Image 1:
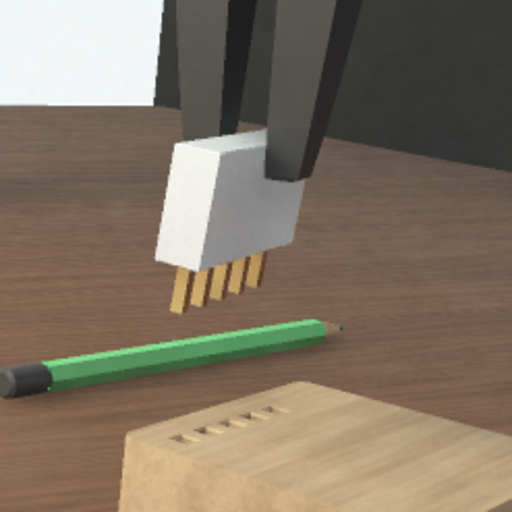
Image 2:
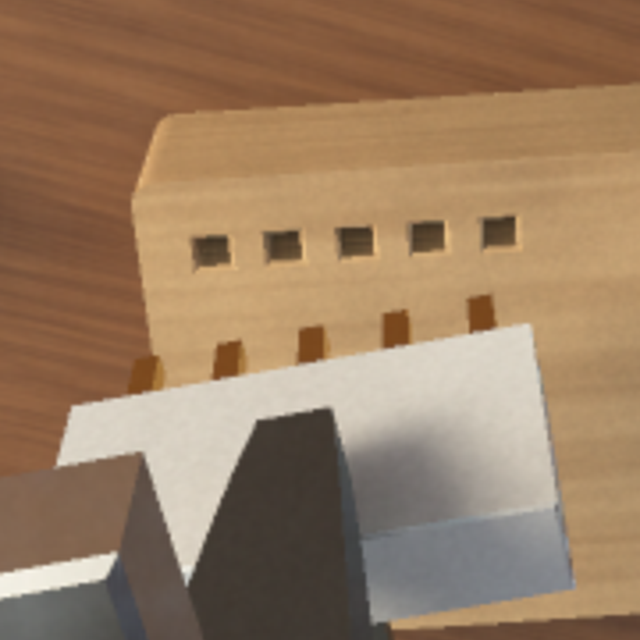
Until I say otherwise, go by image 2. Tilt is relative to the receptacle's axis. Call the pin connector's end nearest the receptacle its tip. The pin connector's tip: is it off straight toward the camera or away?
Toward, by 5.0°.

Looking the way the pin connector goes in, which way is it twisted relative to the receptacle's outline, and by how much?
Counterclockwise, 8.0°

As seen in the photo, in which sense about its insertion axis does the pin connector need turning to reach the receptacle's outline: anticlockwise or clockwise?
clockwise

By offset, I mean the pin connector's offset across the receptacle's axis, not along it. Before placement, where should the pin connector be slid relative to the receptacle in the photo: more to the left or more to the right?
It should be slid more to the right.

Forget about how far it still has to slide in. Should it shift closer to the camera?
No

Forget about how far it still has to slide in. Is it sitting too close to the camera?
Yes

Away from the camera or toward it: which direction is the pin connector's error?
Toward the camera.
